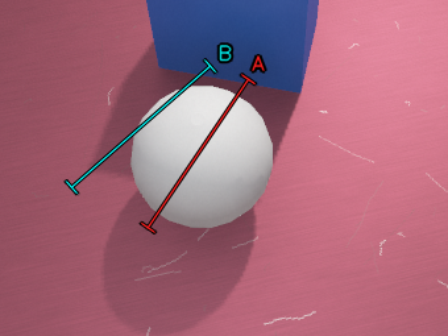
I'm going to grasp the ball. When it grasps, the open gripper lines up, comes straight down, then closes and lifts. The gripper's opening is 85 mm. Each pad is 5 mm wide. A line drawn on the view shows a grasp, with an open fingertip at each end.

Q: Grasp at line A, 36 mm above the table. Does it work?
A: Yes
